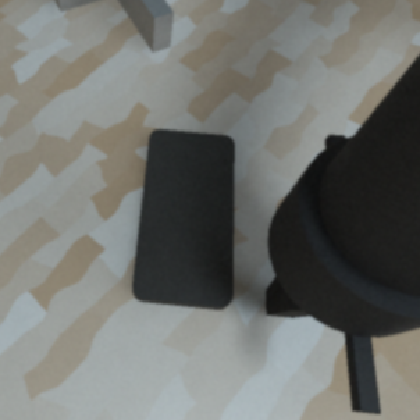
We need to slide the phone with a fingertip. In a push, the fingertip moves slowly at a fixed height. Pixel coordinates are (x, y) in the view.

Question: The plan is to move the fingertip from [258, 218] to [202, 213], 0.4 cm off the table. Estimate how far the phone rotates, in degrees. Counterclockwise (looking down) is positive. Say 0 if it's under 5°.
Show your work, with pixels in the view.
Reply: In the view, it goes mostly left.
The center of mass is at [186, 211].
The push's line passes through the center of mass.
Pushing left, through the center of mass, slides it with almost no turn.
Answer: 0
